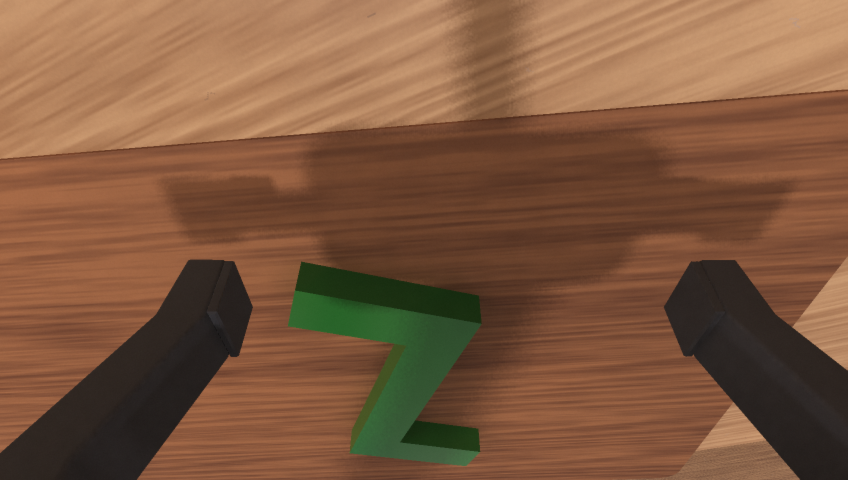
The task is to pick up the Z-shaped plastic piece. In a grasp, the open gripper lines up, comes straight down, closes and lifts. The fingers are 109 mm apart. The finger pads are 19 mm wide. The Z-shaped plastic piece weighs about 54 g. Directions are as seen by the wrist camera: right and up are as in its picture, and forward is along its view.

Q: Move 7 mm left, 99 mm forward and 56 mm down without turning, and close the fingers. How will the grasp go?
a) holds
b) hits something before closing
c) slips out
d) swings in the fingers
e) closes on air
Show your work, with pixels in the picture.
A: Open fingertips: [308, 389] and [549, 389]
Their height above the table: 6 mm
Way in: clear.
The fingers overlap it by 6 mm from their tips.
Width at the pads: 26 mm
Once gripped, the pads press on it head-on.
Weight: about 54 g
Center of mass: [403, 388], 1 mm horizontally from the middle of where it's gripped
The pads can hold that.
Answer: a

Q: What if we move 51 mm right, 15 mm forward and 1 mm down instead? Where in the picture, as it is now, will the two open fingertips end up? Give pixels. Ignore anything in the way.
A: [442, 282] and [827, 282]

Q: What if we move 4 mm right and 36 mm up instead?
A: [260, 141] and [691, 142]
